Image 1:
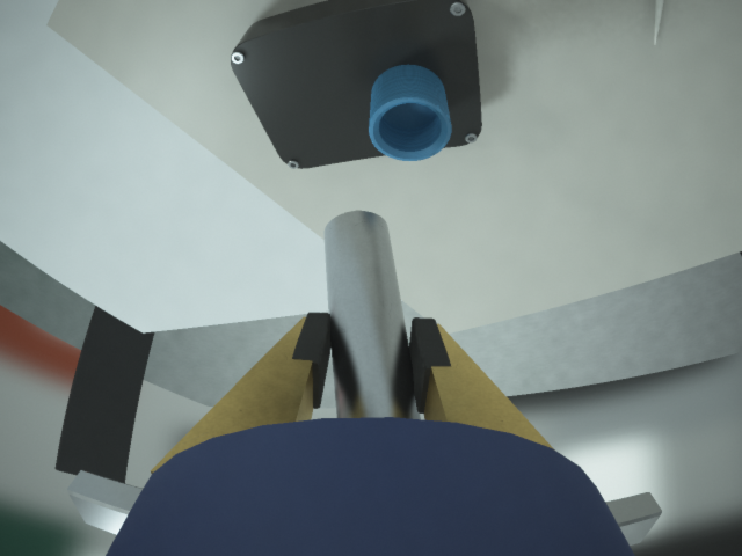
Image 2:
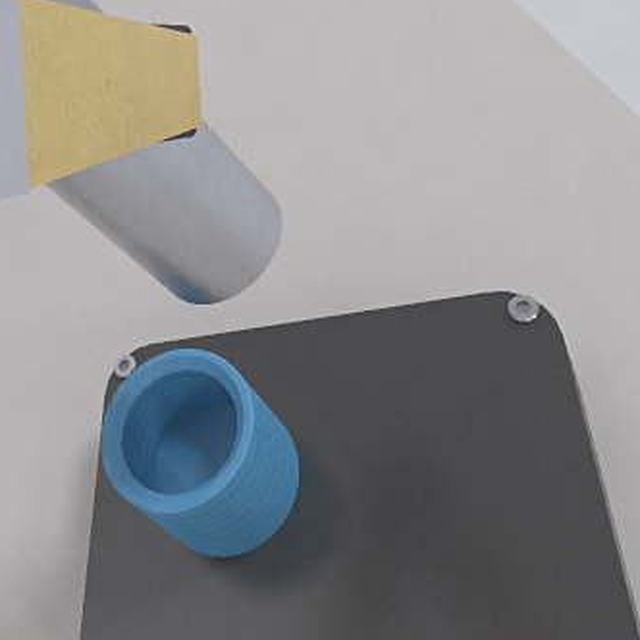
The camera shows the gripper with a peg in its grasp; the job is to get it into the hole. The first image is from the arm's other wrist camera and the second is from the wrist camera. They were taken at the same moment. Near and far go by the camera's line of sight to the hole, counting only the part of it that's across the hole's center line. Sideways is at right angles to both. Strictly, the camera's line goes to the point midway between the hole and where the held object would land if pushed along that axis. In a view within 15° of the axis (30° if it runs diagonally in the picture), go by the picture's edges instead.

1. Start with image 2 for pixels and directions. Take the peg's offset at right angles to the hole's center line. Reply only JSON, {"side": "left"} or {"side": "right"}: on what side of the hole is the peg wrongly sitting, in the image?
{"side": "right"}
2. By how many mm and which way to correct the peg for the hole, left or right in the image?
26.6 mm left
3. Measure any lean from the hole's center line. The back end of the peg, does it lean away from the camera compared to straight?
Yes
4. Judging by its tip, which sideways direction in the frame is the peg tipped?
Right
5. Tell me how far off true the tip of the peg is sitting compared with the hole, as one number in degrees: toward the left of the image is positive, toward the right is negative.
-6°
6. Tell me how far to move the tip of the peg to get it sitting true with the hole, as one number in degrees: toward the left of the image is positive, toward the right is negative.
6°
